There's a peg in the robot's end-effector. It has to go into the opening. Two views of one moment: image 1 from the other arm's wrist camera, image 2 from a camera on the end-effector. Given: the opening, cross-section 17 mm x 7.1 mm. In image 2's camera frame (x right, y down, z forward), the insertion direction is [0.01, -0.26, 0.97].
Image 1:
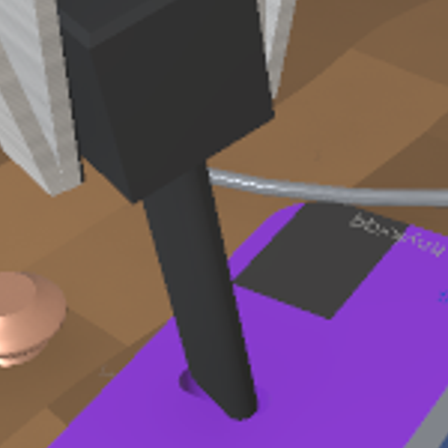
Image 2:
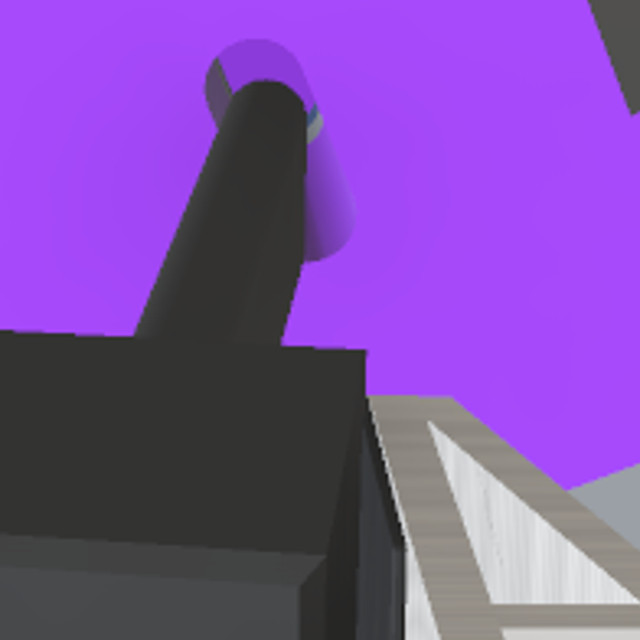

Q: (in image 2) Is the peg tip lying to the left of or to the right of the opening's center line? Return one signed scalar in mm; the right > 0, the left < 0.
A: -1
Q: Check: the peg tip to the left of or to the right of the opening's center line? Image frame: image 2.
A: Left
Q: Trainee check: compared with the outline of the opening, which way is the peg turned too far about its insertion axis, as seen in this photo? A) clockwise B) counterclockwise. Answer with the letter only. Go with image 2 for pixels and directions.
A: A
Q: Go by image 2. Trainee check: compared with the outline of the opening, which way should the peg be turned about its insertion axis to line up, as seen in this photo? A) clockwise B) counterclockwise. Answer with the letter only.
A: B
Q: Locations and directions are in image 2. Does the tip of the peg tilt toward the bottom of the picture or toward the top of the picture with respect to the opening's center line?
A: Up
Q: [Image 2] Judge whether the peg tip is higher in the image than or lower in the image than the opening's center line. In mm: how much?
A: Lower, 2 mm
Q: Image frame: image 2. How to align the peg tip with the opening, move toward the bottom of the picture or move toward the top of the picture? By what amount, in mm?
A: Up, 2 mm
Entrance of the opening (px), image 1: (224, 390)
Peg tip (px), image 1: (224, 389)
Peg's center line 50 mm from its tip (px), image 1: (168, 166)
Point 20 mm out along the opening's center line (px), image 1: (217, 299)
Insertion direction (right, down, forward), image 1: [0.07, 0.70, 0.71]
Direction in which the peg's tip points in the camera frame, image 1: [0.17, 0.60, 0.79]
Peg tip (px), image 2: (266, 184)
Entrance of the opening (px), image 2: (281, 151)
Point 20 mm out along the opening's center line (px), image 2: (298, 228)
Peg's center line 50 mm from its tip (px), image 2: (169, 472)
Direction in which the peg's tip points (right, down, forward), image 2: [0.17, -0.31, 0.94]
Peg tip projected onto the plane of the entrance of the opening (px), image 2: (264, 176)
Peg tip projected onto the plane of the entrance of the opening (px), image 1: (224, 399)
